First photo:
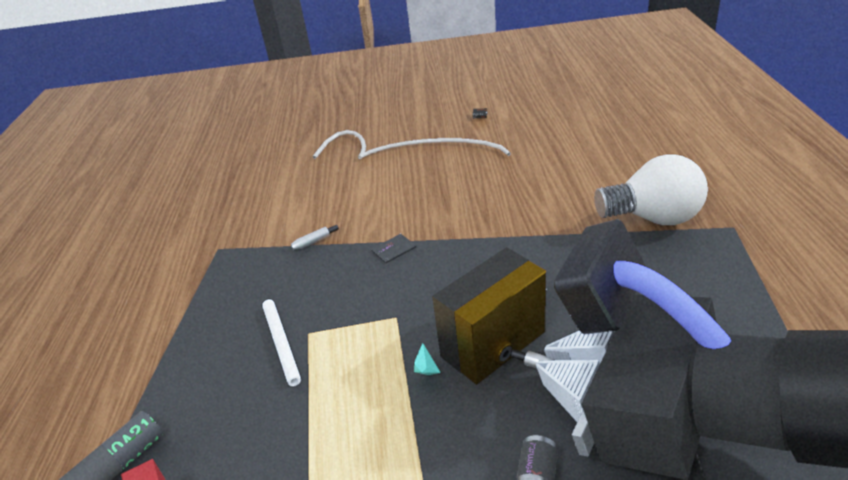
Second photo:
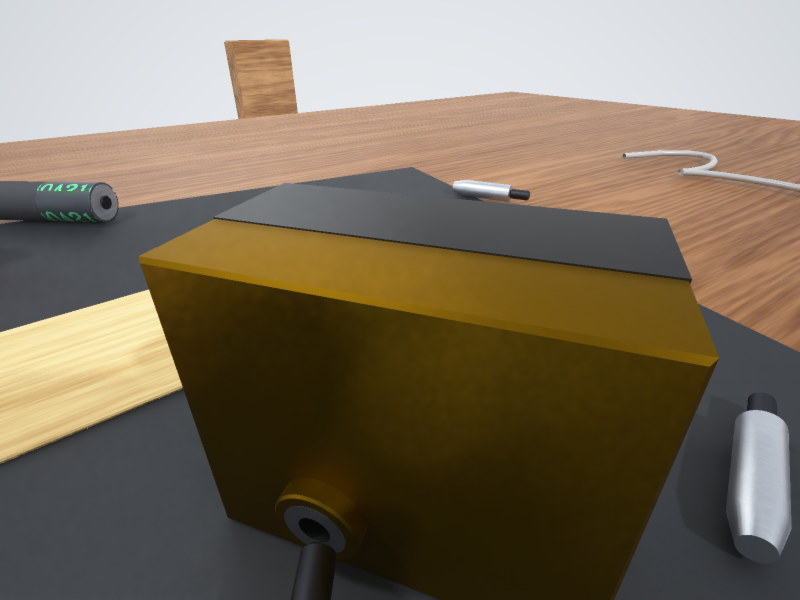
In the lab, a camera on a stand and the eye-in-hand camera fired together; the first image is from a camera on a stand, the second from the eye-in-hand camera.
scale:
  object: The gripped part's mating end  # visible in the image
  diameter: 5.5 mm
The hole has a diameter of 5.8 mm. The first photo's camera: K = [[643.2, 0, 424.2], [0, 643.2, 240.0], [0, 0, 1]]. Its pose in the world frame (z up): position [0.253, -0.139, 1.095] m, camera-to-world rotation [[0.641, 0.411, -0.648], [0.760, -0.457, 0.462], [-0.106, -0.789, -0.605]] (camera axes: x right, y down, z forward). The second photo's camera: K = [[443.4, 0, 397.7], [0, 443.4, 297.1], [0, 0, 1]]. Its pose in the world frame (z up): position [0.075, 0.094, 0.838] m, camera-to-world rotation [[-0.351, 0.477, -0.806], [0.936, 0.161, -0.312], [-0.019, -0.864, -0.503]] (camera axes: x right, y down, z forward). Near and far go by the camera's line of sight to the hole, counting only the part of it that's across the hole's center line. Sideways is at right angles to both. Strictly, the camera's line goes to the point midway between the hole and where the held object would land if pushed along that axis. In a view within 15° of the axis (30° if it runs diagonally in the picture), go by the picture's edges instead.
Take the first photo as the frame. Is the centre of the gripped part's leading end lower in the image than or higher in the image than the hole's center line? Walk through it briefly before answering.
Leading end at (511, 352), hole at (505, 353)
Gap along the axis ≈ 2.9 mm
Pushed straight in, it lands at (508, 350)
Its miss has a component of 4.3 px up in the image
Scale that way ≈ 1.5 px/mm
Offset = 4.3 / 1.5 = 2.9 mm
So: Higher
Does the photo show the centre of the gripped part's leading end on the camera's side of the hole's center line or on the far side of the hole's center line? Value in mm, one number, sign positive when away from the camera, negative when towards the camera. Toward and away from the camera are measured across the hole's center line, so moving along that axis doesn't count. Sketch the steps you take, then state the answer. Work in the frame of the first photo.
The first photo: leading end at (511, 352), hole at (505, 353)
The second photo: leading end at (319, 549), hole at (314, 530)
Let g be the gap along the axis, d the offset away from the first photo's camera, and s the offset downward in the first photo
s ≈ -2.9 mm
In the first photo it looks 2.8 mm out along the axis: 0.88 g + 0.48 d = 2.8
In the second photo it looks 2.1 mm across the axis (right is positive): 0.82 d - 0.57 s = 2.1
Solving: g = 2.9 mm, d = 0.5 mm
So: 0.5
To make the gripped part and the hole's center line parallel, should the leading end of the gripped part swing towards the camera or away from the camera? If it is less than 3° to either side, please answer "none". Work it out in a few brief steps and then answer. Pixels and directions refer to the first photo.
If it were straight, the gripped part would be seen about 61° from end-on
It's seen about 72° from end-on
Its rear end leans 72 - 61 = 11° away from the camera, so its leading end points towards the camera
So: Away
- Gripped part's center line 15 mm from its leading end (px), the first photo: (532, 359)
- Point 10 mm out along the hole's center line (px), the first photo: (516, 361)
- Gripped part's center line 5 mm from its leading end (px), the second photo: (313, 583)
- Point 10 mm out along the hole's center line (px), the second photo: (279, 593)
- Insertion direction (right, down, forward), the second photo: [0.35, -0.48, 0.81]
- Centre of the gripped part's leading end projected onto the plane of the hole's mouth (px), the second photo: (328, 531)
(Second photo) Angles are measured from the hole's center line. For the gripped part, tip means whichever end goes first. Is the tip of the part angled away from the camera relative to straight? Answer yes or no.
yes
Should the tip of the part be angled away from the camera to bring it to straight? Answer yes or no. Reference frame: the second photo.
no
